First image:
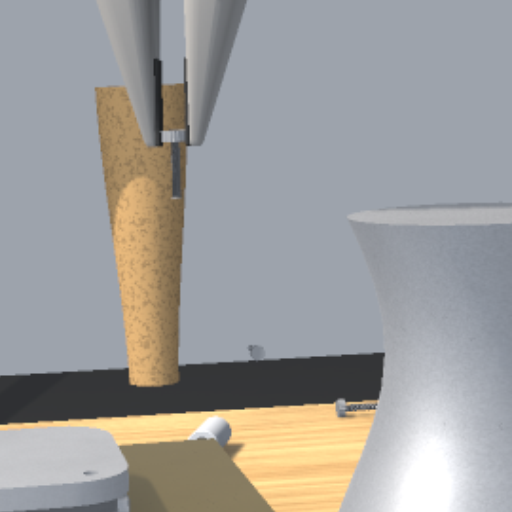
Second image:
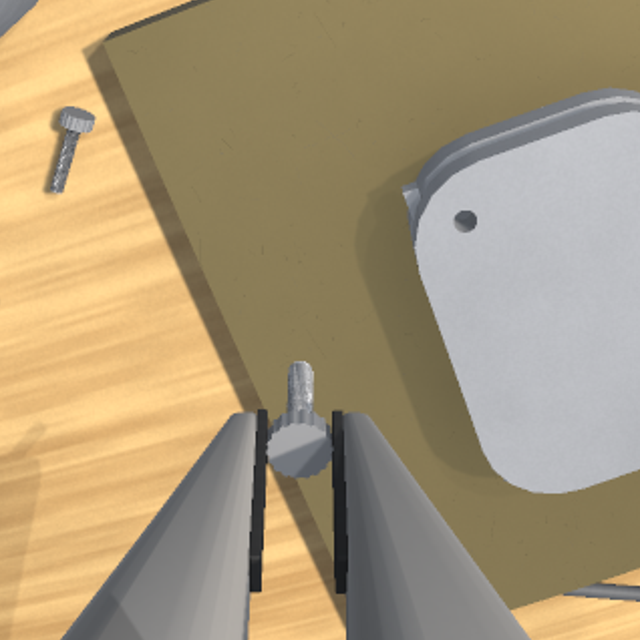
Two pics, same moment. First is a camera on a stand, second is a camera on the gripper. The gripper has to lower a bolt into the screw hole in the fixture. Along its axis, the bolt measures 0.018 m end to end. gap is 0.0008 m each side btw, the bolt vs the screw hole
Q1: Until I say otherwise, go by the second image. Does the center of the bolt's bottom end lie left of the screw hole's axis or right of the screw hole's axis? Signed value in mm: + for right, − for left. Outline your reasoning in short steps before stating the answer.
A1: Tip at (300, 371), screw hole at (465, 221)
Gap along the axis ≈ 78.6 mm
Pushed straight in, it lands at (301, 165)
Its miss has a component of 150.2 px left
Scale that way ≈ 5.38 px/mm
Offset = 150.2 / 5.38 = 27.9 mm
Final answer: -27.9
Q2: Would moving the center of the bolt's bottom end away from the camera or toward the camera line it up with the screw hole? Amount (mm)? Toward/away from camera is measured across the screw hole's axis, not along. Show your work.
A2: The second image: tip at (300, 371), screw hole at (465, 221)
The first image: tip at (176, 198), screw hole at (91, 472)
Let g be the gap along the axis, d the offset away from the second image's camera, and s the offset to the right in the second image
s ≈ -27.9 mm
In the second image it looks 10.3 mm out along the axis: 0.39 g + 0.91 d + 0.15 s = 10.3
In the first image it looks 72.0 mm out along the axis: 0.97 g + 0.23 d + 0.02 s = 72.0
Solving: g = 79.1 mm, d = -18.0 mm
Final answer: away, 18.0 mm
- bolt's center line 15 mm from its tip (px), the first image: (174, 141)
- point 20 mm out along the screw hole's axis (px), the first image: (87, 404)
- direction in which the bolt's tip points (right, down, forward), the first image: [0.04, 0.98, 0.17]
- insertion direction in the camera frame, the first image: [0.04, 0.98, 0.17]
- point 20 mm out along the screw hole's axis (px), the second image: (480, 263)
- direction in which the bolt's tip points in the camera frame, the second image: [0.05, -0.35, 0.93]
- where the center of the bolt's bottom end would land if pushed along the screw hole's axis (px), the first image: (188, 483)
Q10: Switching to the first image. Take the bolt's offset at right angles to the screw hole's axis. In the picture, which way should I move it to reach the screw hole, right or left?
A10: left
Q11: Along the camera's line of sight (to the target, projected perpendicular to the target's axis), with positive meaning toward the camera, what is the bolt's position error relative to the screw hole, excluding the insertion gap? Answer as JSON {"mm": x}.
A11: {"mm": 18.3}
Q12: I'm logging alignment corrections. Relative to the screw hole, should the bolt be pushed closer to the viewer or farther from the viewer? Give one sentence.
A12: It should be pushed farther from the viewer.
